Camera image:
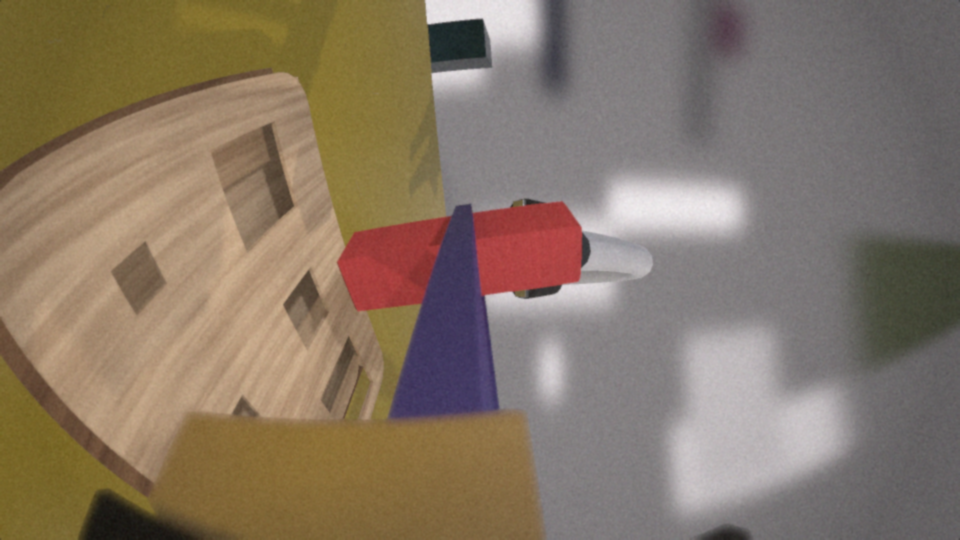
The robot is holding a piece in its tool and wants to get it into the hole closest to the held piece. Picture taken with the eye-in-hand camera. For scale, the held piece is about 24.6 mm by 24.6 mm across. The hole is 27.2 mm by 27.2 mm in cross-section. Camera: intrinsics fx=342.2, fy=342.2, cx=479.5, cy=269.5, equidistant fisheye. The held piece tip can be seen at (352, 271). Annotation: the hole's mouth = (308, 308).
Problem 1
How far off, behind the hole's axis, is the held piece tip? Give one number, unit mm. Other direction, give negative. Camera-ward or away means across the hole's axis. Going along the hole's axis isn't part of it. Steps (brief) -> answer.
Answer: Tip at (352, 271), hole at (308, 308)
Gap along the axis ≈ 23.1 mm
Pushed straight in, it lands at (308, 272)
Its miss has a component of 0.4 px away from the viewer
Scale that way ≈ 1.22 px/mm
Offset = 0.4 / 1.22 = 0.3 mm
Final answer: +0.3
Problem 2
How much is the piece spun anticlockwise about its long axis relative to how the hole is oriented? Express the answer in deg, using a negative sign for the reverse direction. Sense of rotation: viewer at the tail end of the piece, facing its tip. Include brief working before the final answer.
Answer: Across its tip, its midline runs from (344, 248) to (360, 292)
Matched to the hole, that would run from (344, 248) to (361, 291)
So it's rolled about 2° clockwise
Final answer: -2
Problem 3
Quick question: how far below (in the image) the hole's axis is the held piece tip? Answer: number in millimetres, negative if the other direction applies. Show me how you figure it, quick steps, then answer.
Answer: Tip at (352, 271), hole at (308, 308)
Gap along the axis ≈ 23.1 mm
Pushed straight in, it lands at (308, 272)
Its miss has a component of 36.2 px toward the top of the picture
Scale that way ≈ 2.24 px/mm
Offset = 36.2 / 2.24 = 16.2 mm
Final answer: -16.2
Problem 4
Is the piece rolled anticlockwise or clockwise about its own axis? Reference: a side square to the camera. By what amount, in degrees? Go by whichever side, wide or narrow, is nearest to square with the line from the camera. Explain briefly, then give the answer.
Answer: Across its tip, its midline runs from (344, 248) to (360, 292)
Square to the camera, that would run from (349, 245) to (356, 296)
So it's rolled about 30° anticlockwise
Final answer: Anticlockwise, 30°
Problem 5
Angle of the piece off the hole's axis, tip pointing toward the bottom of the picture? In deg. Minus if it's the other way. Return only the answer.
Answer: +7
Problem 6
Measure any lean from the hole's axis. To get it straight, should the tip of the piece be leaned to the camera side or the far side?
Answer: Lean it 3° to the far side.
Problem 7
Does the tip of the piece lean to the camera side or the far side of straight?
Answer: It leans to the camera side, by 3°.
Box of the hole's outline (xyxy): [282, 266, 329, 351]
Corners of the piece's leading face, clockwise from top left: (351, 236), (366, 278), (354, 307), (336, 262)
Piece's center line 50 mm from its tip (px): (469, 253)
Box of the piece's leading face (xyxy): [336, 236, 366, 307]
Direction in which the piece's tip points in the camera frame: [-0.99, 0.14, 0.03]
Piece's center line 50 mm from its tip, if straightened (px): (469, 268)
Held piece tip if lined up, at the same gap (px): (353, 309)
